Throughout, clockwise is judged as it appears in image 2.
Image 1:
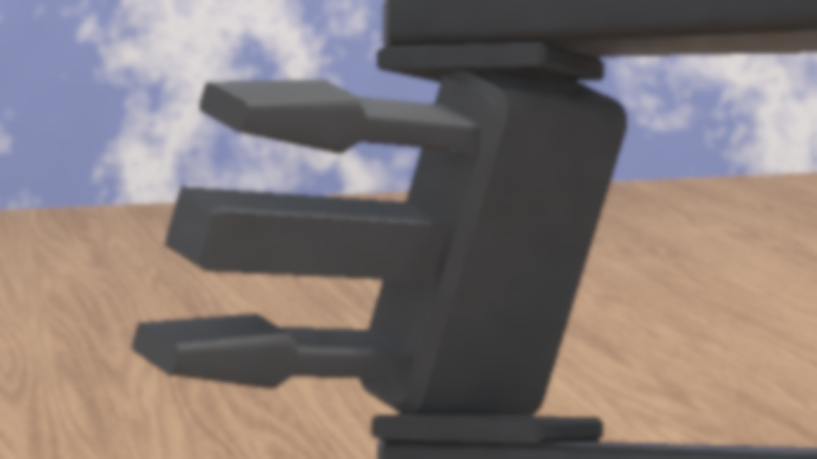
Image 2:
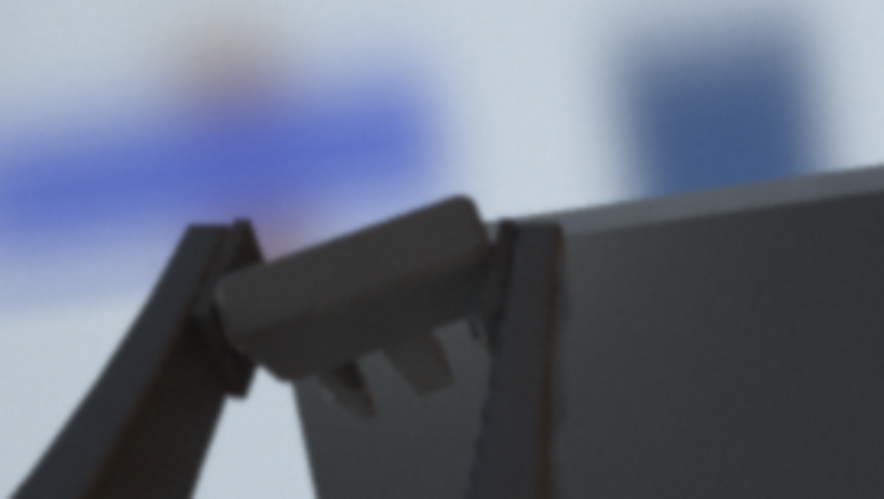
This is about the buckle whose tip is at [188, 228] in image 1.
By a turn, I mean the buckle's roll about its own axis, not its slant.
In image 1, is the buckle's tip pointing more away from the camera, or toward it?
toward
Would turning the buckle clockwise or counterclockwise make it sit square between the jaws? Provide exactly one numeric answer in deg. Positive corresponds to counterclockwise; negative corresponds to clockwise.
-22
